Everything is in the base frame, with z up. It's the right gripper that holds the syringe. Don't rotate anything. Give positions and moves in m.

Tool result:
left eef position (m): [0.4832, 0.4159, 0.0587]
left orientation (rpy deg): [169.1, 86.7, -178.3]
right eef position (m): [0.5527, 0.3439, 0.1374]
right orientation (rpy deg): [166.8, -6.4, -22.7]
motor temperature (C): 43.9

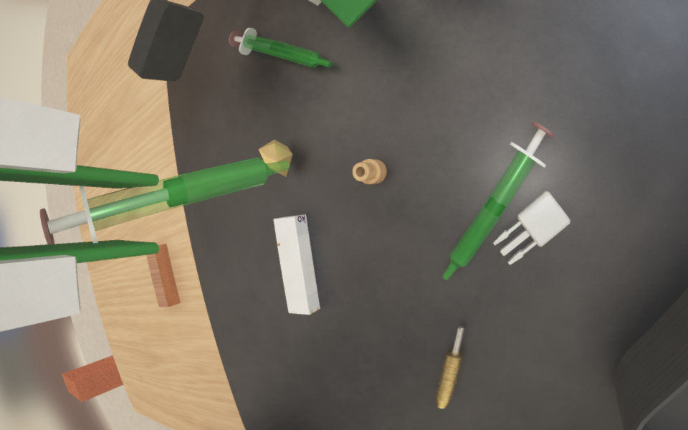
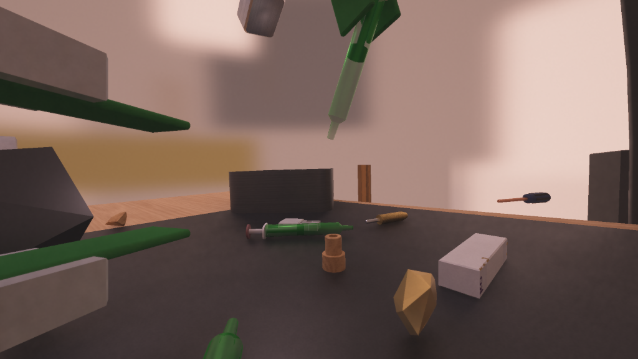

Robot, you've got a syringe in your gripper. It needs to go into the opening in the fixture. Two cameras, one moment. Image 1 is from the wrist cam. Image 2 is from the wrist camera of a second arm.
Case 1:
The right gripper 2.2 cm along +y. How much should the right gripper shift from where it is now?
[0.0000, 0.0220, 0.0000]
